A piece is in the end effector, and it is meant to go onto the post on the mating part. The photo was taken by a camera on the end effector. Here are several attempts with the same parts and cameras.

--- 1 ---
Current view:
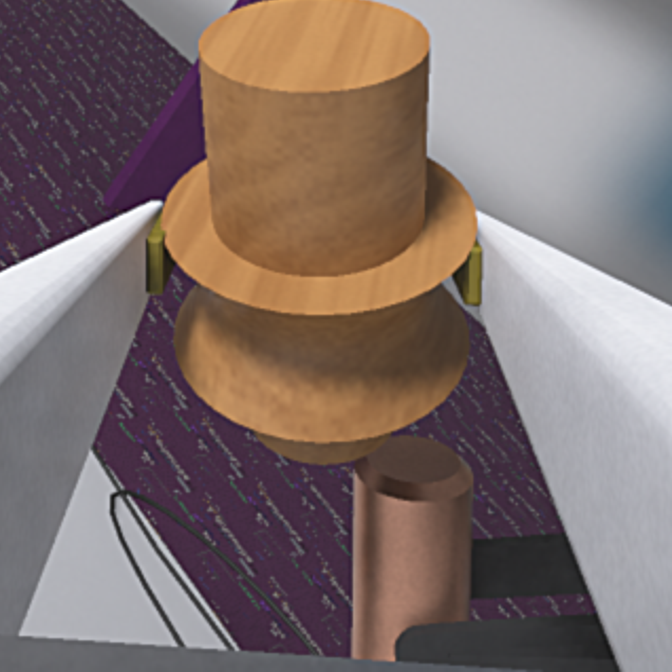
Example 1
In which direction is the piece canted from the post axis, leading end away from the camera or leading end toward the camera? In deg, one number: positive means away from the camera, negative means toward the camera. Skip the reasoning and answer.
+20
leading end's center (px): [320, 402]
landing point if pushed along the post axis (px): [320, 482]

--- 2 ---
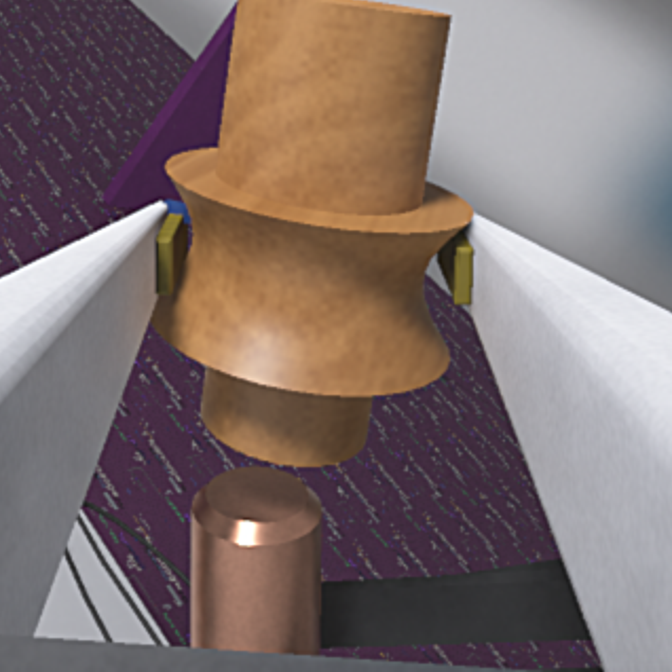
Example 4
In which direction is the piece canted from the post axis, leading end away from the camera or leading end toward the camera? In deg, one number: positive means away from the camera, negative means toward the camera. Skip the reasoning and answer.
0
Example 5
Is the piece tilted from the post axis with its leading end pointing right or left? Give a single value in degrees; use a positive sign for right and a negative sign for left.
-7
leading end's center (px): [282, 422]
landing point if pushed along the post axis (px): [281, 494]

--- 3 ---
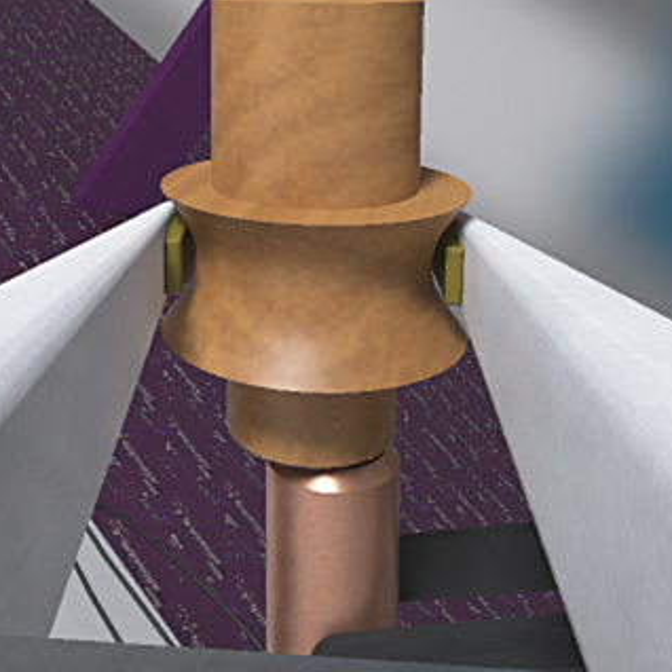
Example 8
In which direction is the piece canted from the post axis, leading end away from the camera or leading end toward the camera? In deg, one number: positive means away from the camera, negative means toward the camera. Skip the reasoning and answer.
0
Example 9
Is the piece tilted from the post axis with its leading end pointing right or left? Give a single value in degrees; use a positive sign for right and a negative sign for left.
-1
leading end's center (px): [310, 425]
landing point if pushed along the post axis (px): [310, 437]

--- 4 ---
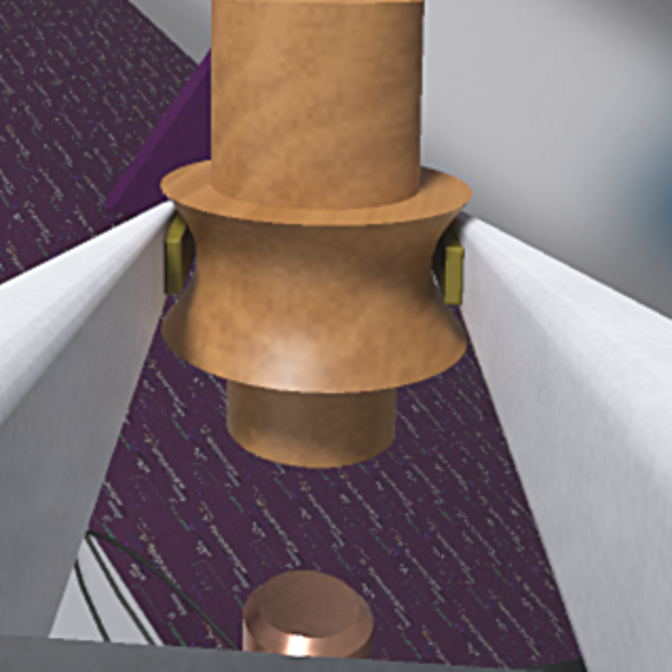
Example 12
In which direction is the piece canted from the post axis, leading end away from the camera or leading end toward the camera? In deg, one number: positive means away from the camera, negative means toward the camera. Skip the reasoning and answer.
0
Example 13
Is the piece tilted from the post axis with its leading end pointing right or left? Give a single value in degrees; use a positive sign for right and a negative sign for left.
0
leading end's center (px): [310, 425]
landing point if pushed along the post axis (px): [307, 602]

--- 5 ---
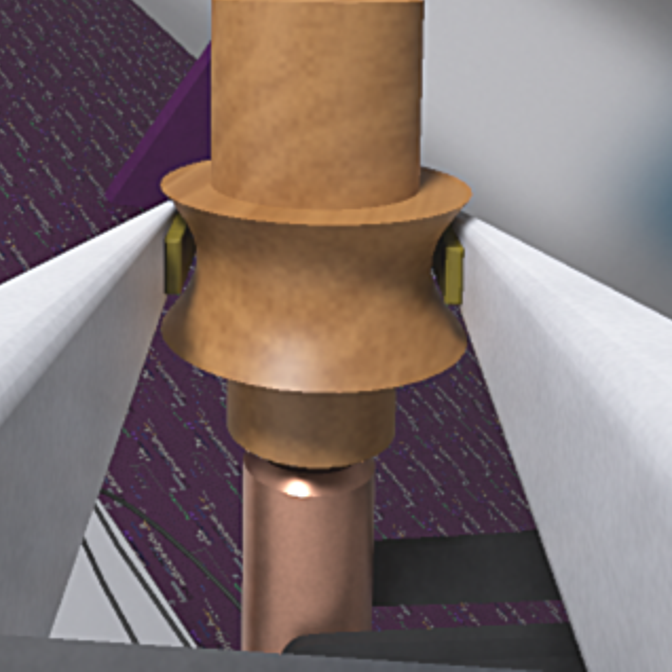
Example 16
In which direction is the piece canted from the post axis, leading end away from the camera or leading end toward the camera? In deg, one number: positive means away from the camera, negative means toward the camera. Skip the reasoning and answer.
0
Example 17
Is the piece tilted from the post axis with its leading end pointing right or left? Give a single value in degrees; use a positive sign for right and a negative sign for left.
0
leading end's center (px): [310, 425]
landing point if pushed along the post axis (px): [309, 447]

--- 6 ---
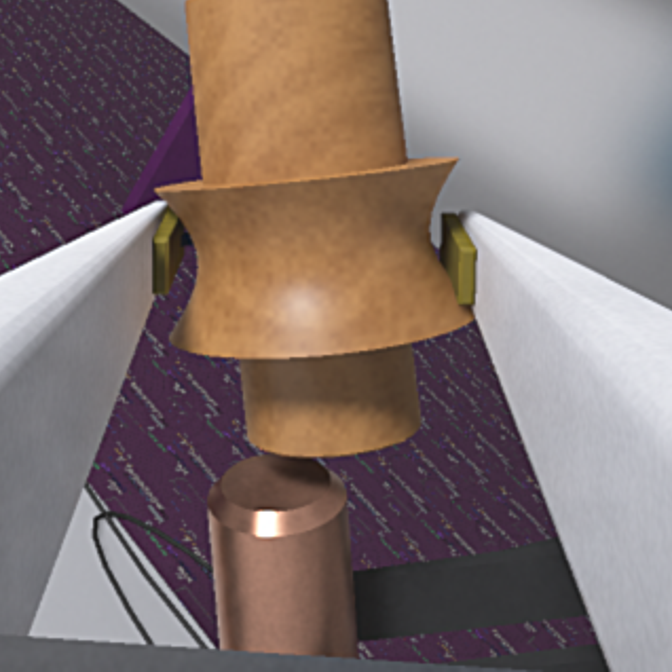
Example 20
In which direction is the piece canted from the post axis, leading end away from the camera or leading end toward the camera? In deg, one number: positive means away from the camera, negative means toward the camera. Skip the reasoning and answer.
-10
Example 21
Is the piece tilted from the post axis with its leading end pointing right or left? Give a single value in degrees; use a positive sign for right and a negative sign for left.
+2
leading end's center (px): [333, 428]
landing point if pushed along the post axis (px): [336, 463]

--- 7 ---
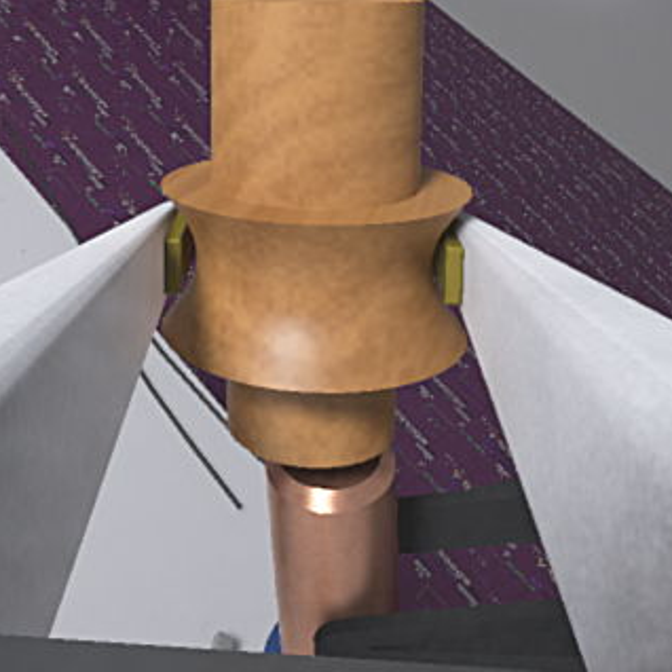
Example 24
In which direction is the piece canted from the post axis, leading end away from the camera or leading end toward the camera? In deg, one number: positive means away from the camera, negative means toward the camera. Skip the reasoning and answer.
-15
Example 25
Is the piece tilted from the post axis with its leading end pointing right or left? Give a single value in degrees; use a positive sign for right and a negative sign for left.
-4
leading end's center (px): [310, 425]
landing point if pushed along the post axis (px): [312, 450]

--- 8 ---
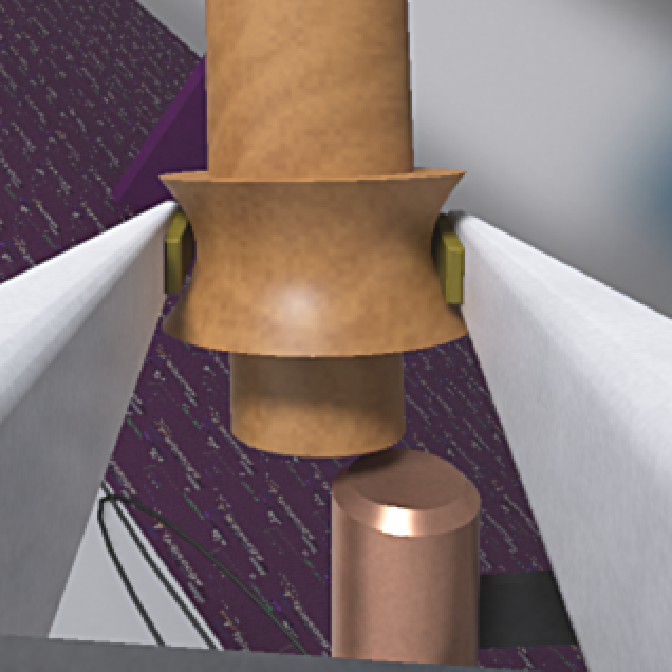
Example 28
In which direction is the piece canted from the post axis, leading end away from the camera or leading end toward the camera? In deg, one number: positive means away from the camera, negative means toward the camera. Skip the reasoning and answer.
-10
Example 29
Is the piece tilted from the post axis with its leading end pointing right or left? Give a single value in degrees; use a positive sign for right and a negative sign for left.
+2
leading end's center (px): [317, 429]
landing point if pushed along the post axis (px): [317, 444]
